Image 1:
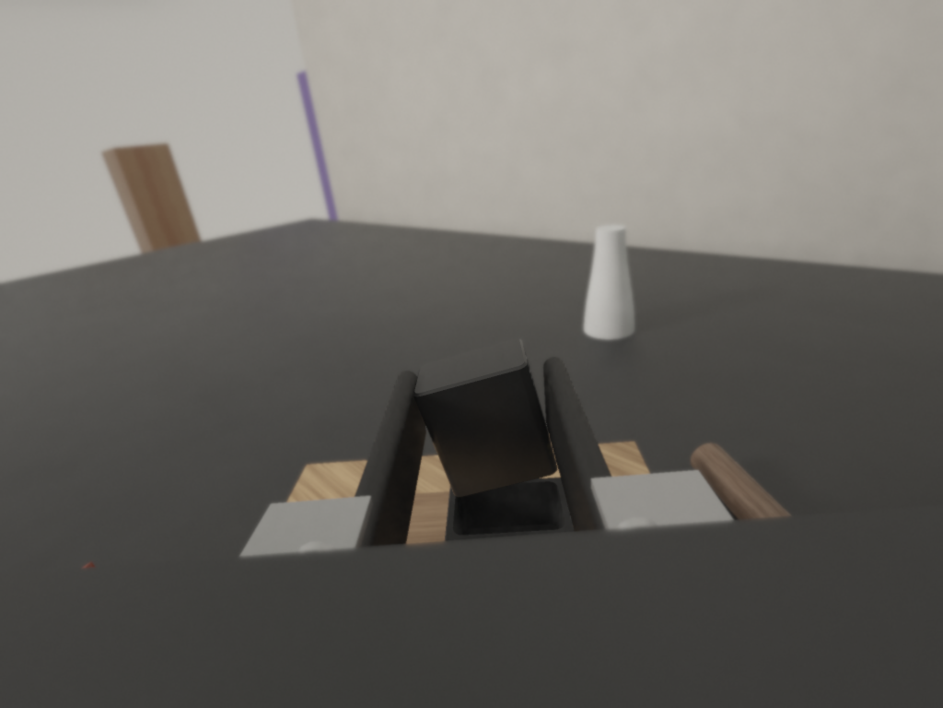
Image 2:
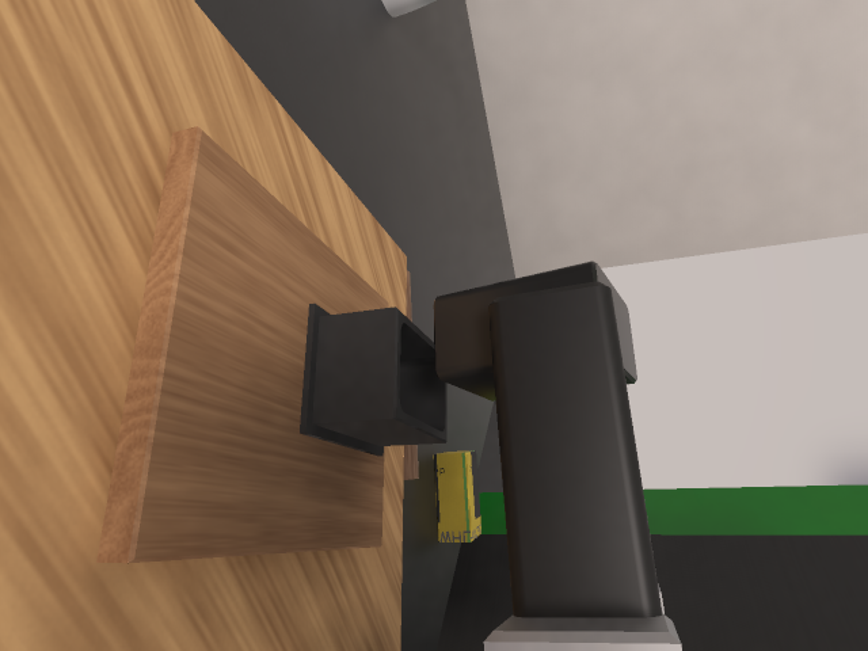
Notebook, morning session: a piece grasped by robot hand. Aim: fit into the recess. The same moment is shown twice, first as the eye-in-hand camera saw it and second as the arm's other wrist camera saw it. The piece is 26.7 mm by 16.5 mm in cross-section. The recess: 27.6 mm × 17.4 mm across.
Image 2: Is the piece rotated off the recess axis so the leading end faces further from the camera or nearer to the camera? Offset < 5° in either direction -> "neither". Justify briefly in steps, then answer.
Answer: If it were straight, the piece would be seen about 76° from end-on
It's seen about 65° from end-on
Its back end leans 76 - 65 = 11° nearer to the camera, so its leading end points further from the camera
So: Further
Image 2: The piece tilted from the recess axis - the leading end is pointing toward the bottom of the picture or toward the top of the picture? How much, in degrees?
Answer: Down, 4°
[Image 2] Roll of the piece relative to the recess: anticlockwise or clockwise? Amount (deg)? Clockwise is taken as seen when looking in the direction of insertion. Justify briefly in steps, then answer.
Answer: Across its leading end, its midline runs from (463, 316) to (466, 389)
Matched to the recess, that would run from (464, 317) to (466, 389)
So it's rolled about 1° anticlockwise
So: Anticlockwise, 1°
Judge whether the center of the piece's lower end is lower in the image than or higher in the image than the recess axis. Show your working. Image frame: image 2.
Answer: Leading end at (465, 352), recess at (424, 381)
Gap along the axis ≈ 8.6 mm
Pushed straight in, it lands at (425, 356)
Its miss has a component of 24.6 px toward the top of the picture
Scale that way ≈ 4.84 px/mm
Offset = 24.6 / 4.84 = 5.1 mm
So: Higher
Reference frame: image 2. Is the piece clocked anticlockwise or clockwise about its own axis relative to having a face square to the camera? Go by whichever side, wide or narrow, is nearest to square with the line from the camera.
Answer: Clockwise
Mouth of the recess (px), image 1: (507, 506)
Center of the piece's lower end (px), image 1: (504, 466)
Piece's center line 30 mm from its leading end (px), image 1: (469, 367)
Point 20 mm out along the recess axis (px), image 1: (501, 442)
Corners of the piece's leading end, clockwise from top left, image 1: (458, 460), (548, 437), (556, 474), (456, 498)
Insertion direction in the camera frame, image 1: [0.10, 0.90, 0.42]
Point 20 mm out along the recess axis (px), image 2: (521, 372)
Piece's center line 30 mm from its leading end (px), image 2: (614, 326)
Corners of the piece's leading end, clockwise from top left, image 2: (433, 297), (489, 333), (492, 400), (434, 376)
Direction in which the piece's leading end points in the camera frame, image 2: [-0.87, 0.17, 0.46]
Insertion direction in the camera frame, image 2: [-0.95, 0.10, 0.30]
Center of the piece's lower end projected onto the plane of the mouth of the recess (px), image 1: (506, 492)
